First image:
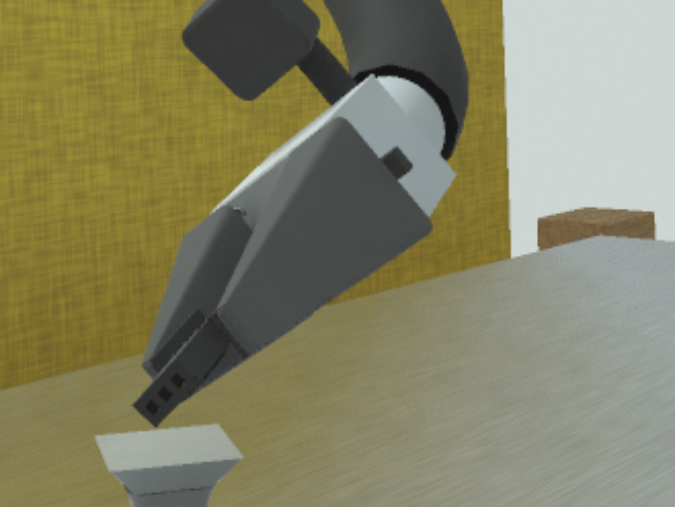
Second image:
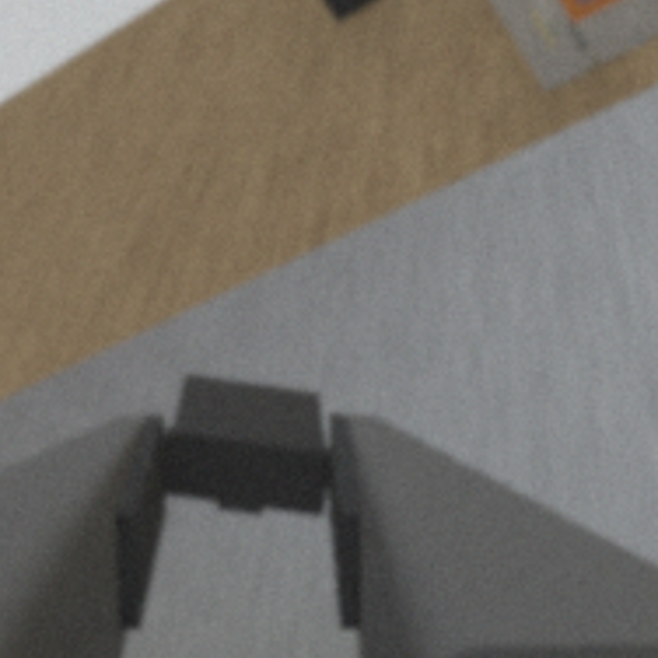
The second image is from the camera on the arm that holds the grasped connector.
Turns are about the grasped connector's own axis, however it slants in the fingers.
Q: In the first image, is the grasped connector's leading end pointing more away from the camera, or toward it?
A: toward

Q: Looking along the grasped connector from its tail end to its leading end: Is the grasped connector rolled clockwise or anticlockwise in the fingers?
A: clockwise
